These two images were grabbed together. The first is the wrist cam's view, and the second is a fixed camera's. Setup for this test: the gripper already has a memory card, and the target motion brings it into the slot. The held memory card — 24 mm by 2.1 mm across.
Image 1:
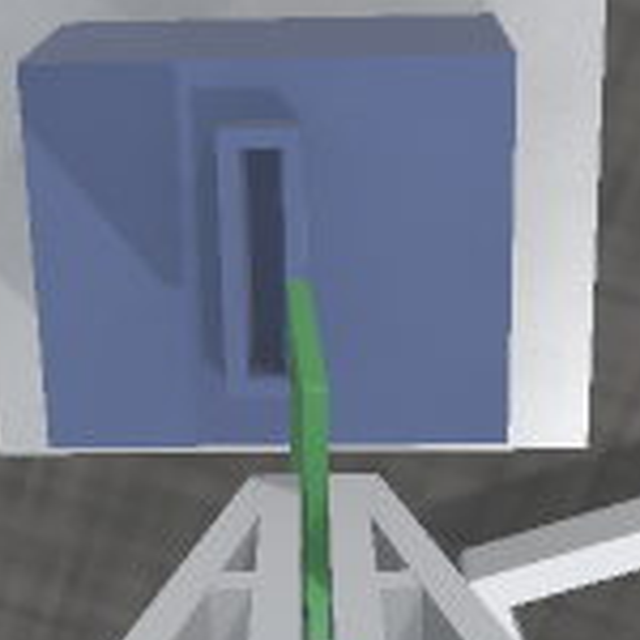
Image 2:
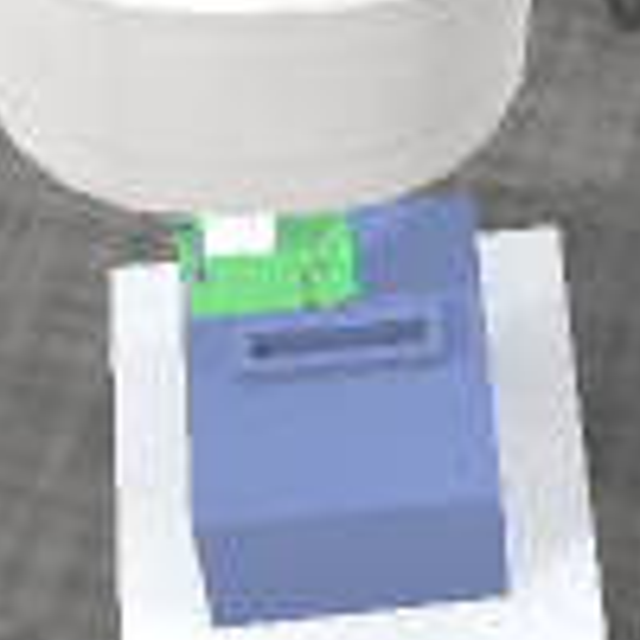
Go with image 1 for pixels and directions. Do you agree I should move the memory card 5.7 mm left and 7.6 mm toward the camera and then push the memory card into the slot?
Not yet. Tilt the memory card's rear end 4° left, pivoting on its leading end. Then make that move, and slide it straight in.
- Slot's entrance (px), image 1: (262, 267)
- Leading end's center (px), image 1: (299, 390)
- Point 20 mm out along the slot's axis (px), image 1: (252, 323)
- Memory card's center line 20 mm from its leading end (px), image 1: (309, 465)
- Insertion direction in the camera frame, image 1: [0.04, -0.36, 0.93]
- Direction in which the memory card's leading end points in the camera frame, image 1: [-0.04, -0.35, 0.94]
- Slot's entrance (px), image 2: (338, 336)
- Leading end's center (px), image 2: (273, 305)
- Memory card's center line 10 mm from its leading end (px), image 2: (268, 272)
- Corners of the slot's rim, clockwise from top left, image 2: (250, 332), (424, 315), (426, 339), (251, 356)
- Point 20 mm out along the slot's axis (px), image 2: (328, 263)
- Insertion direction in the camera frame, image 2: [-0.07, 0.58, 0.81]
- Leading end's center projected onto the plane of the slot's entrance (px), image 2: (283, 366)
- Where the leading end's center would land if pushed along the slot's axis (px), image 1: (304, 337)
